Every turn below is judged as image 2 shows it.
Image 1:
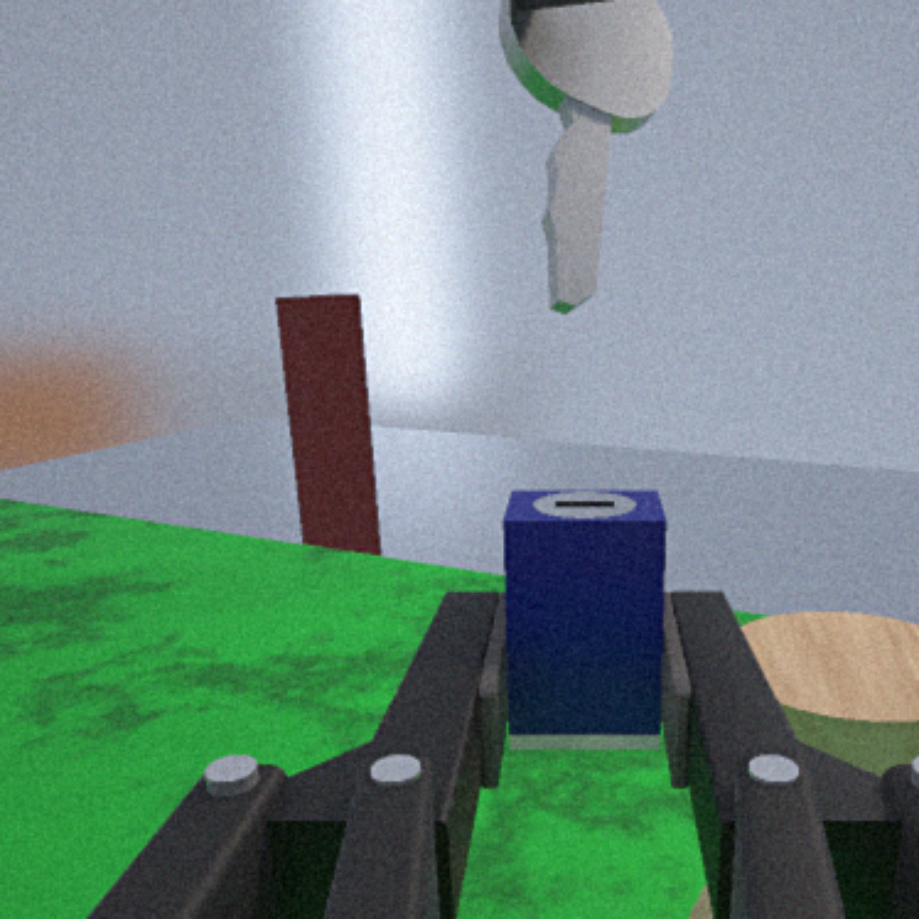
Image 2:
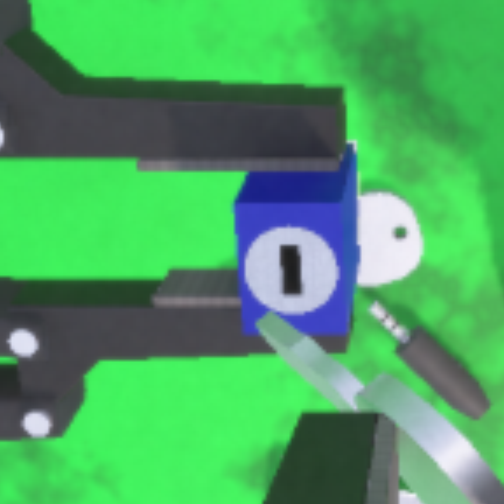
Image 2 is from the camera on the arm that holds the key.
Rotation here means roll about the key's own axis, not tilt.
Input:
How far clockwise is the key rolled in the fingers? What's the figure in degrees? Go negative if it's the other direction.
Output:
-25
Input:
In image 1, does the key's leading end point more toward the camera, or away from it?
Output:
toward
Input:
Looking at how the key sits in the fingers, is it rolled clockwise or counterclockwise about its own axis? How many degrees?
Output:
counterclockwise, 25°
